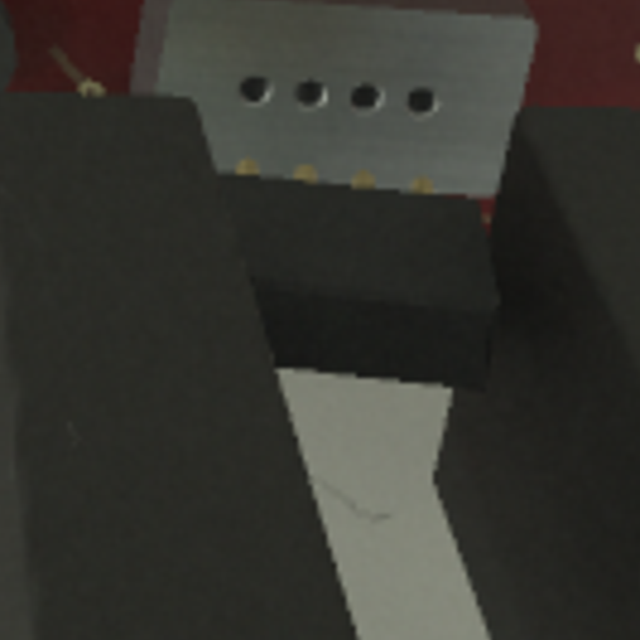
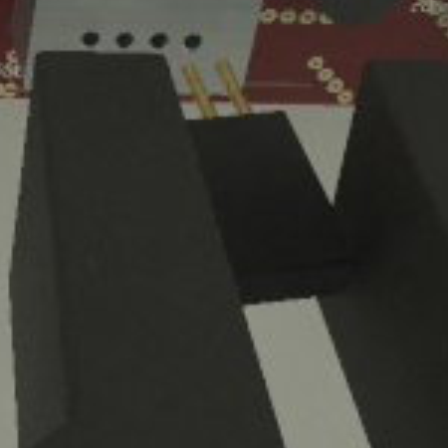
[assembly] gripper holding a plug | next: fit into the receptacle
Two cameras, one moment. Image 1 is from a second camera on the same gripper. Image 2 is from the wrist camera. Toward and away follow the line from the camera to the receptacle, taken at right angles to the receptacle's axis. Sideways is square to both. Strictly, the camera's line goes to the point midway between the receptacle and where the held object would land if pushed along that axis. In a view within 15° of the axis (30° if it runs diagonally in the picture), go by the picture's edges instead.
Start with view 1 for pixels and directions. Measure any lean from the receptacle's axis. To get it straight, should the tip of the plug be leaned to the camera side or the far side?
Lean it 12.5° to the camera side.
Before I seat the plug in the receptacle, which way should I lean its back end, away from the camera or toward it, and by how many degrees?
Away from the camera, by 12.5 degrees.
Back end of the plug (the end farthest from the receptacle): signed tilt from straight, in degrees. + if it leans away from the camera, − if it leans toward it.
-12.5°
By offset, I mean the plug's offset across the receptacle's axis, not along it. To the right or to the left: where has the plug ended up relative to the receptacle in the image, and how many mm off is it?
To the left, 1.3 mm
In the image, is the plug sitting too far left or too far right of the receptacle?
Left
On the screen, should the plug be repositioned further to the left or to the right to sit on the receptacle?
It should be repositioned further to the right.
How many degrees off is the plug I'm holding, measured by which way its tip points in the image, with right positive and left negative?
3.7°
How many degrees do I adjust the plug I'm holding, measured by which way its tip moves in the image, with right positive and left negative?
-3.7°
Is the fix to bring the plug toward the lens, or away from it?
Toward the lens, 0.8 mm.
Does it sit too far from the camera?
Yes.
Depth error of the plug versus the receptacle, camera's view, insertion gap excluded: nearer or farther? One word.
farther
